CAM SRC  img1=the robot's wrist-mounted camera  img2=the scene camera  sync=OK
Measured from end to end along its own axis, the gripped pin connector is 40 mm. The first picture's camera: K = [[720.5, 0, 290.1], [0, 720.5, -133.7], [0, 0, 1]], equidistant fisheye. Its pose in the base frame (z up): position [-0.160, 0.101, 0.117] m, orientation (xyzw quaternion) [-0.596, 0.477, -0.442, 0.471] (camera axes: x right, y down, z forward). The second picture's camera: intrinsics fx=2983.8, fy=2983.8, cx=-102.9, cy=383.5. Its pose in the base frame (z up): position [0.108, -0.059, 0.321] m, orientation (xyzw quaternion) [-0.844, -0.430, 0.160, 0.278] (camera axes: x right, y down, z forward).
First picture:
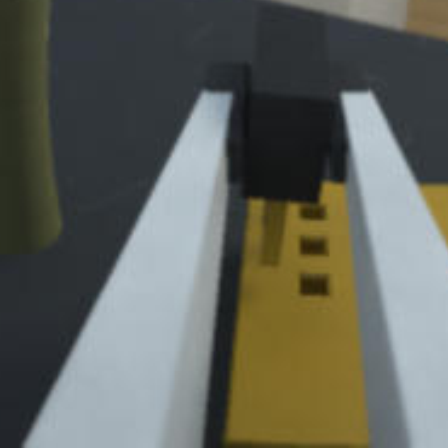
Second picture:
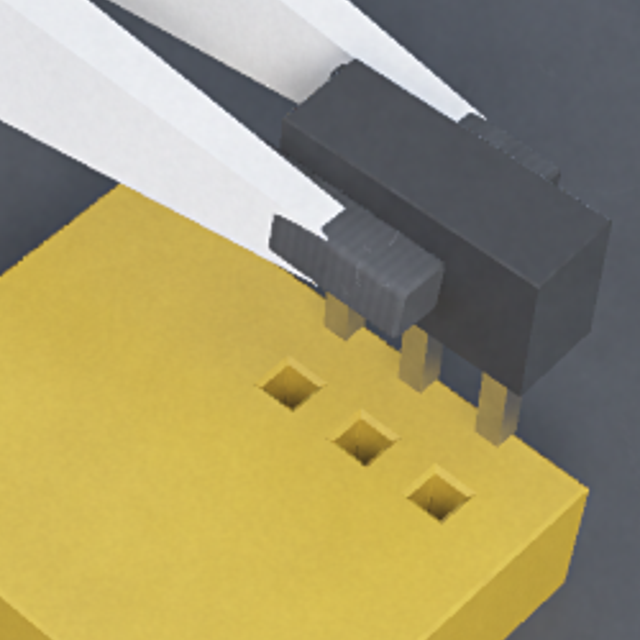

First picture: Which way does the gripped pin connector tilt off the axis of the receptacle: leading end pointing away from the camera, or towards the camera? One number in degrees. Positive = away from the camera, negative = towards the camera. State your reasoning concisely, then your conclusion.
If it were straight, the gripped pin connector would be seen about 52° from end-on
It's seen about 51° from end-on
Its top leans 52 - 51 = 1° towards the camera, so its leading end points away from the camera
Final answer: +1

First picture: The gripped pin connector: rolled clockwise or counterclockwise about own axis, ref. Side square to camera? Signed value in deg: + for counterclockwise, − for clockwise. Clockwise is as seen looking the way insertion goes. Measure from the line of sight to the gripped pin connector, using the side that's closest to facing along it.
+3

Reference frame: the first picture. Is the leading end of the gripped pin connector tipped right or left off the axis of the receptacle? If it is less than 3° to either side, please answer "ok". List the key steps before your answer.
Leading end at (270, 221)
30 mm back along its center line: (287, 94)
If it were straight, that would be at (281, 92)
The difference has a component of 5.7 px right
At about 5.54 px/mm, that's 5.7 / 5.54 = 1.0 mm
Its top leans asin(1.0 / 30) = 2° that way, so its leading end points left
Final answer: ok

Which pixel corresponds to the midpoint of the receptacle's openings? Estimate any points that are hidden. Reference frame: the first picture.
(312, 245)

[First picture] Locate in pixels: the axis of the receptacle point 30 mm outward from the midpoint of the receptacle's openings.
(327, 121)

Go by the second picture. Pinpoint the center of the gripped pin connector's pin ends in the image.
(418, 377)

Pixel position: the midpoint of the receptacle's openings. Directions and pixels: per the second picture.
(363, 437)

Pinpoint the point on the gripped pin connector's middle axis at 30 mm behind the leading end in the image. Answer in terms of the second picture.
(437, 222)

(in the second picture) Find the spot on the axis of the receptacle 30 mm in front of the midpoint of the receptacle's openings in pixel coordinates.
(387, 284)

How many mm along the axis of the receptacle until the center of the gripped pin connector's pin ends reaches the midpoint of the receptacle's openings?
5.0 mm

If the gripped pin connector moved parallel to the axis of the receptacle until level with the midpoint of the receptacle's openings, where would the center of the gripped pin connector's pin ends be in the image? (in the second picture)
(414, 401)

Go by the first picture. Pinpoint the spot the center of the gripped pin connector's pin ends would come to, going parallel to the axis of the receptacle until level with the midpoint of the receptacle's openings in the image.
(269, 240)

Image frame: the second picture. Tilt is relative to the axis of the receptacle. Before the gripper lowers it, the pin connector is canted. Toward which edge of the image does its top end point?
Left
